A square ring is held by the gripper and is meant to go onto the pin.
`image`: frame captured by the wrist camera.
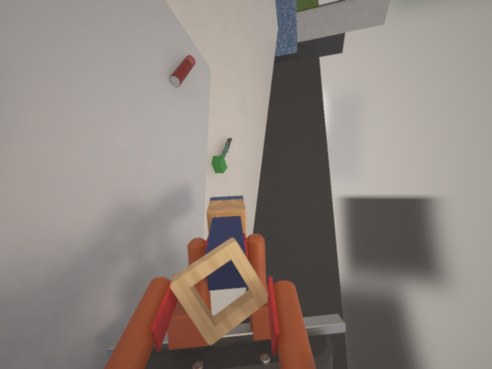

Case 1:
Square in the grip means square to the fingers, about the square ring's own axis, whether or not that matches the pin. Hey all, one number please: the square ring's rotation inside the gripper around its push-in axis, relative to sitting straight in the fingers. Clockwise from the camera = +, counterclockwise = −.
-32°
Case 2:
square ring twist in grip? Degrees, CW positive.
-32°
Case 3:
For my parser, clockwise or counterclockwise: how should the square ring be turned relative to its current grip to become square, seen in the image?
clockwise
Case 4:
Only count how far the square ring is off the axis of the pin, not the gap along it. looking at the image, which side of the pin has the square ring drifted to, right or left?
left
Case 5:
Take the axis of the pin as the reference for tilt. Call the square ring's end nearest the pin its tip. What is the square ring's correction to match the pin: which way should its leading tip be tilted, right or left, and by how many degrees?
Right, 8 degrees
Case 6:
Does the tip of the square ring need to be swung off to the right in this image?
Yes.
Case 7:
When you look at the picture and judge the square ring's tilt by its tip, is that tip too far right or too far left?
The tip is too far left.
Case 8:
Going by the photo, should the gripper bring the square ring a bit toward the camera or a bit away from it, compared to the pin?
A bit toward the camera, 1.6 mm.
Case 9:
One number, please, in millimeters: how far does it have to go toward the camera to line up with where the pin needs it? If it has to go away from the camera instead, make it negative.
+1.6 mm
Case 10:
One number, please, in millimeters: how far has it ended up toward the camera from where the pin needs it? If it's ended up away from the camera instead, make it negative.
-1.6 mm
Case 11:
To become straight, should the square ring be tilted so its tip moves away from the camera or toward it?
It should be tilted so its tip moves toward the camera.
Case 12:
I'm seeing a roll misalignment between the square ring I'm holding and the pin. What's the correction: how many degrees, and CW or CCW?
27° CW
